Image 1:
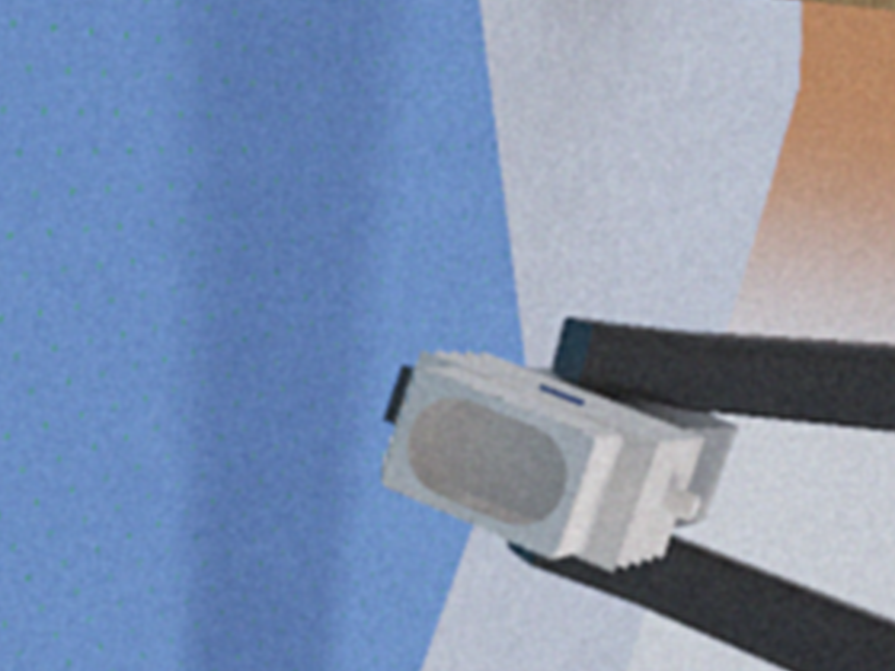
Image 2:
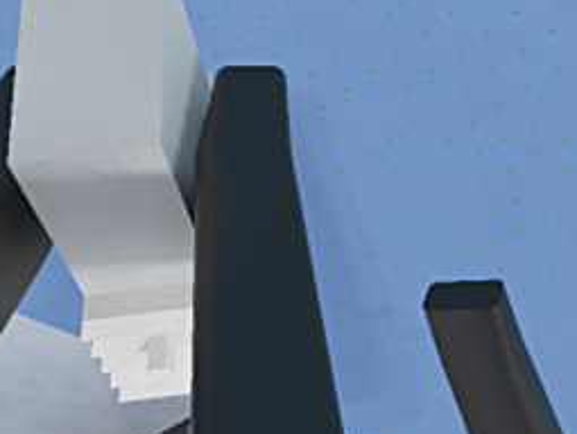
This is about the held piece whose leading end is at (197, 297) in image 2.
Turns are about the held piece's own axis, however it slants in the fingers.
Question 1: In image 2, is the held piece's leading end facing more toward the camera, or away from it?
away
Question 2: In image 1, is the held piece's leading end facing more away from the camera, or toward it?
toward
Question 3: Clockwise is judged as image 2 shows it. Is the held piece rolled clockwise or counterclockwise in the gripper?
counterclockwise
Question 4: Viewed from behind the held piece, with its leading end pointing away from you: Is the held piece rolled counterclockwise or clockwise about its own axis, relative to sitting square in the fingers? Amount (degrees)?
counterclockwise, 6.0°
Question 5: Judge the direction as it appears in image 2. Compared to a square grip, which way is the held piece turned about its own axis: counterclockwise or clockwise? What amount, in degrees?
counterclockwise, 6.0°
